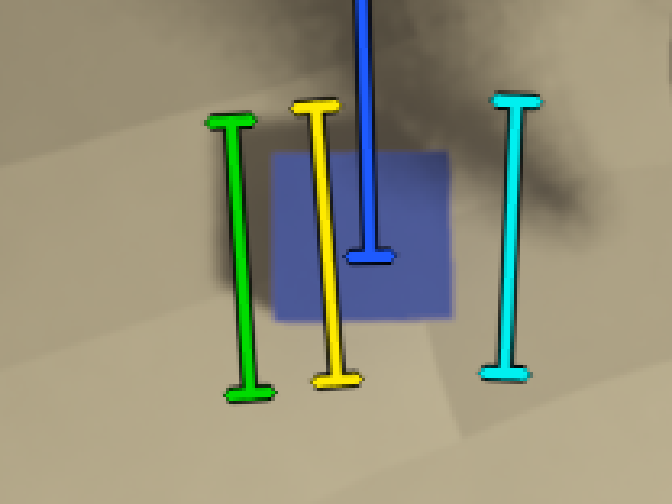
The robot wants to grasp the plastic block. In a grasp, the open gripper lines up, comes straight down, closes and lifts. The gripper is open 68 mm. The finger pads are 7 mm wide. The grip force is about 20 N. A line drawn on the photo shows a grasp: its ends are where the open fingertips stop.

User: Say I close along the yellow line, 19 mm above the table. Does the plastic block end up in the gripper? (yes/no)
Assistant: yes
